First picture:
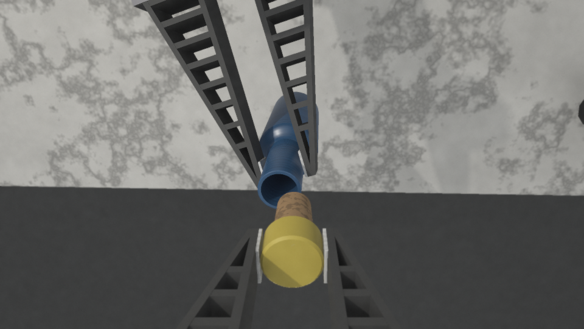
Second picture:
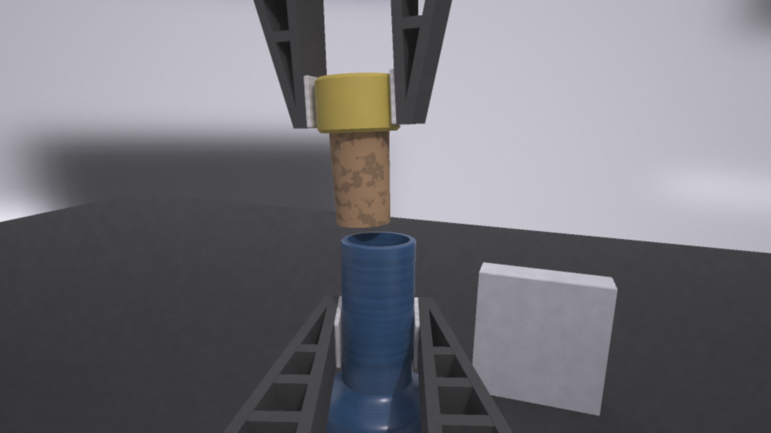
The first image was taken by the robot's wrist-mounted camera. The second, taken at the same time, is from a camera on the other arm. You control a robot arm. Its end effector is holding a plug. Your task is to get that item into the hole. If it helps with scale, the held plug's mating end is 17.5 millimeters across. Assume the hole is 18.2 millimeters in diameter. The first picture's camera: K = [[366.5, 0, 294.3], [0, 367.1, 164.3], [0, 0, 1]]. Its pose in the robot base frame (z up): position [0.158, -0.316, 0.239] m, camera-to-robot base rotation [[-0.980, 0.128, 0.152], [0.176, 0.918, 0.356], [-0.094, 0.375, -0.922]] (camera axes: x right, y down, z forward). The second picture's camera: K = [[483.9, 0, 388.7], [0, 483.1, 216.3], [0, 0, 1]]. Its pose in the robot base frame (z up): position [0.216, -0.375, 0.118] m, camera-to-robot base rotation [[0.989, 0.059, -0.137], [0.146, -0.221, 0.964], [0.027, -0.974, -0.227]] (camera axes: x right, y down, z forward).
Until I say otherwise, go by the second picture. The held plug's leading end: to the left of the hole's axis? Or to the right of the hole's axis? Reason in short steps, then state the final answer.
Leading end at [363, 222], hole at [378, 238]
Gap along the axis ≈ 3.1 mm
Pushed straight in, it lands at [363, 232]
Its miss has a component of 15.0 px to the left
Scale that way ≈ 3.36 px/mm
Offset = 15.0 / 3.36 = 4.5 mm
Answer: Left
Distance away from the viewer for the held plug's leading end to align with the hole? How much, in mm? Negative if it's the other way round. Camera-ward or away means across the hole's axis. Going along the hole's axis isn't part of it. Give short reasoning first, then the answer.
The second picture: leading end at [363, 222], hole at [378, 238]
The first picture: leading end at [294, 206], hole at [279, 190]
Let g be the gap along the axis, d the offset away from the second picture's camera, and s the offset to the right in the second picture
s ≈ -4.5 mm
In the second picture it looks 5.0 mm out along the axis: 0.97 g + 0.22 d = 5.0
In the first picture it looks 6.1 mm out along the axis: 0.49 g + 0.74 d + 0.47 s = 6.1
Solving: g = 3.1 mm, d = 9.0 mm
Answer: -9.0
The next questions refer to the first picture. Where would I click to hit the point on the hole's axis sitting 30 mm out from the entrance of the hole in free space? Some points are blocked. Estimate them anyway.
[271, 225]
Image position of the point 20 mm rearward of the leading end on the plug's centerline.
[293, 230]
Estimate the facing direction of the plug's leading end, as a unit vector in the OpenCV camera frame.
[0.02, -0.40, 0.92]
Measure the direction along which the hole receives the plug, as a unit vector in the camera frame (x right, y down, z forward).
[0.07, -0.42, 0.91]
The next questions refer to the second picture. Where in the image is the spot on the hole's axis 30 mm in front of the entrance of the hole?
[379, 133]
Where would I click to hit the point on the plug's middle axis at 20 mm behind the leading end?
[360, 156]
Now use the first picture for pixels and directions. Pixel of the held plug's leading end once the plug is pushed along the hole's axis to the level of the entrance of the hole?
[294, 203]
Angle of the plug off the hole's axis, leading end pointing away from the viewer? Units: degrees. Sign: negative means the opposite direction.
+1
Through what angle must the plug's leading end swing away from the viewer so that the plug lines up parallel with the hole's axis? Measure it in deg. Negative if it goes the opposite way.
-1
